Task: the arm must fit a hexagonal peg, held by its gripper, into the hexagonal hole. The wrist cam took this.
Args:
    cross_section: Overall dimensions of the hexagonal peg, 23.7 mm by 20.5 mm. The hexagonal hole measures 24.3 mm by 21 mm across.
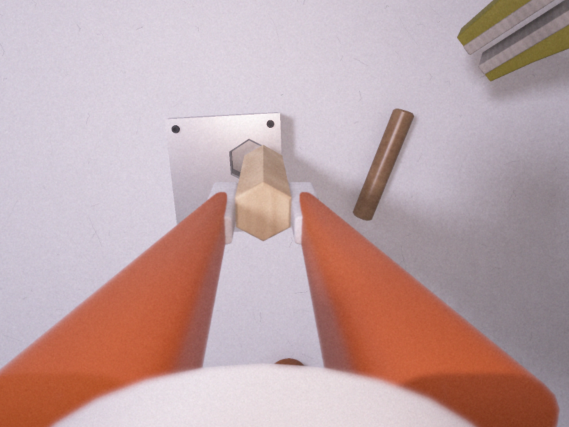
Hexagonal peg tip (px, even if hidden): [263, 165]
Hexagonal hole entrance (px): [250, 162]
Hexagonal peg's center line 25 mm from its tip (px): [263, 179]
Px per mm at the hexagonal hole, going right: 1.8
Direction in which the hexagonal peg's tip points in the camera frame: [0.00, -0.31, 0.95]
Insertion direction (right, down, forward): [-0.06, -0.24, 0.97]

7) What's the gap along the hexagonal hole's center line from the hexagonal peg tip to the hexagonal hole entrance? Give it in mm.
Unclear when looking along the axis: roughly 1 to 21 mm. A side view would settle it.
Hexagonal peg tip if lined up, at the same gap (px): [250, 164]
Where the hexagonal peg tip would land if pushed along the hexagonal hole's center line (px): [262, 163]

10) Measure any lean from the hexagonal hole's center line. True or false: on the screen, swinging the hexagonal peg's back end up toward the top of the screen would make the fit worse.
False

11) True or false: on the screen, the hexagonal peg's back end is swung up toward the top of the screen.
False

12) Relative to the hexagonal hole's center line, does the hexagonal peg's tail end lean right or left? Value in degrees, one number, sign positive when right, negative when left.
-3.3

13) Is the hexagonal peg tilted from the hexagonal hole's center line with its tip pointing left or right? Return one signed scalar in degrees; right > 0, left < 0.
3.3

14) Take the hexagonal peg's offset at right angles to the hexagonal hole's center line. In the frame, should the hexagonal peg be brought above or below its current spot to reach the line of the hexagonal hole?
Above

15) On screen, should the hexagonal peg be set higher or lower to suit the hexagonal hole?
higher
